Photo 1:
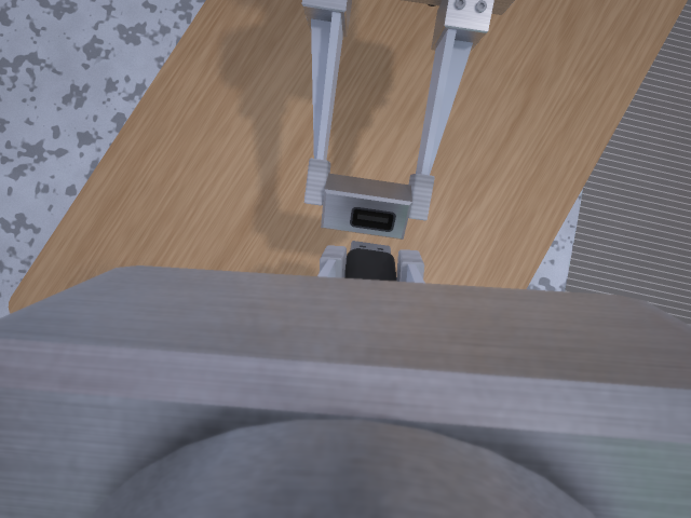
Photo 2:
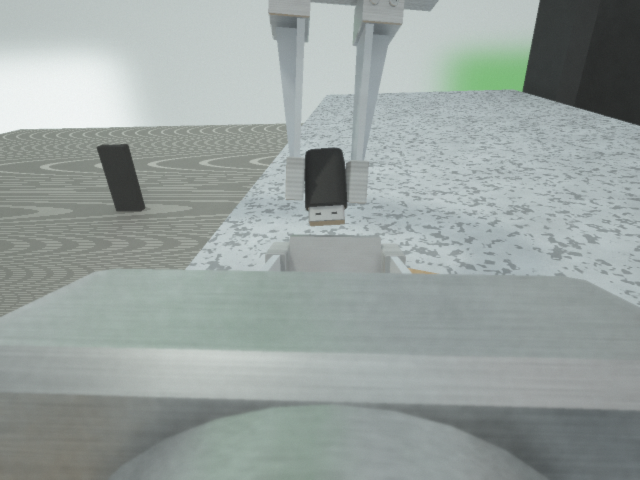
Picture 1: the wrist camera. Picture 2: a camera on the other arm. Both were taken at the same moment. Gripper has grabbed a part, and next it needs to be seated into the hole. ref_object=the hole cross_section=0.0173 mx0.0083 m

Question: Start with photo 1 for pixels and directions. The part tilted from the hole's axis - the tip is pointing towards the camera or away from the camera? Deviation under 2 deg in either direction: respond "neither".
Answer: neither
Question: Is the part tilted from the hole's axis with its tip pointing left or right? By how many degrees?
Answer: Left, 3 deg
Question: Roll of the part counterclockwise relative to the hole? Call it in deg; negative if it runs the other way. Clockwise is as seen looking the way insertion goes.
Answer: -3
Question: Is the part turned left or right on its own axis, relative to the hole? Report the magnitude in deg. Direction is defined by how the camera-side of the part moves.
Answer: Right, 3 deg
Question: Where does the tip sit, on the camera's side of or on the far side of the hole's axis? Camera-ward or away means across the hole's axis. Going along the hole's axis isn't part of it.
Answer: Far side
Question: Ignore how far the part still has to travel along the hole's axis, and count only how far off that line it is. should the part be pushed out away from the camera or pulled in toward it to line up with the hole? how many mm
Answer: pulled in toward the camera, 8.5 mm
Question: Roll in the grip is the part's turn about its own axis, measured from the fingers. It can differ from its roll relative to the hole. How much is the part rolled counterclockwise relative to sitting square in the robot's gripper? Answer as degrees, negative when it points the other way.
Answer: -9
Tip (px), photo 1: [369, 250]
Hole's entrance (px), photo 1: [372, 219]
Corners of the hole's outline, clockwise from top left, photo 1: [354, 208], [394, 214], [390, 230], [351, 224]
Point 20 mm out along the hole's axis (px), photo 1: [370, 247]
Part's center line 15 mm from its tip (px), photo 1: [370, 273]
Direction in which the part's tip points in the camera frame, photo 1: [0.02, -0.63, 0.78]
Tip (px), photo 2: [327, 223]
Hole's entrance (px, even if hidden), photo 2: [327, 240]
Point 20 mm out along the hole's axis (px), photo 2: [328, 197]
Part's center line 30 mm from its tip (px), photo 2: [324, 164]
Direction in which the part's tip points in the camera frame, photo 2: [0.04, 0.97, -0.26]
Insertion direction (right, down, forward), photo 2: [-0.02, 0.97, -0.25]
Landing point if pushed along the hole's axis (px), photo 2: [326, 245]
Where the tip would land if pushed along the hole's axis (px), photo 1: [370, 235]
